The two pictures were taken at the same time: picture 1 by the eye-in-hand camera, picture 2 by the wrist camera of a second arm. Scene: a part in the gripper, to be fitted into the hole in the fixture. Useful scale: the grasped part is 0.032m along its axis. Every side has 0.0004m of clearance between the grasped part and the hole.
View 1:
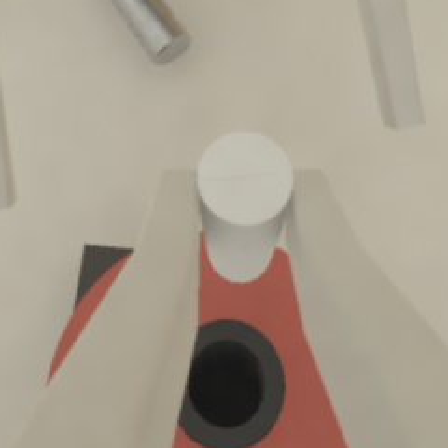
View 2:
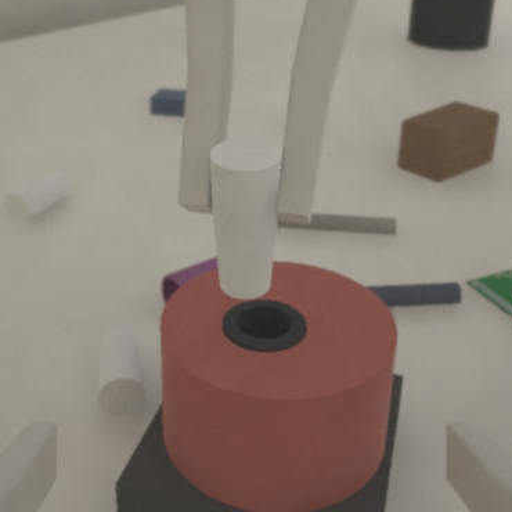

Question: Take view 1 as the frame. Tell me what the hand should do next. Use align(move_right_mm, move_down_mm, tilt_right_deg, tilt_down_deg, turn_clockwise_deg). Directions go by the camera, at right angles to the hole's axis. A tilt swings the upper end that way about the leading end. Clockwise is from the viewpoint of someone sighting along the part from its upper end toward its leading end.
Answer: align(-2.2, 18.3, 0, 6, 0)
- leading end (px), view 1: (239, 249)
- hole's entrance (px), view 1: (226, 383)
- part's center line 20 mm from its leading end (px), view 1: (242, 207)
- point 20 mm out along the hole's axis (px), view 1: (228, 368)
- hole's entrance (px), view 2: (264, 322)
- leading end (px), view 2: (245, 283)
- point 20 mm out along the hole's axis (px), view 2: (266, 253)
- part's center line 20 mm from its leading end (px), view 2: (245, 206)
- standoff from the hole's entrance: 22 mm
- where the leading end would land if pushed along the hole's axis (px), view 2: (243, 365)
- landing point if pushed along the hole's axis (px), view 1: (236, 275)
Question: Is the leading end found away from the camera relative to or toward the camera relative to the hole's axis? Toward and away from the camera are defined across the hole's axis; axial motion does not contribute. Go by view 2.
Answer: toward
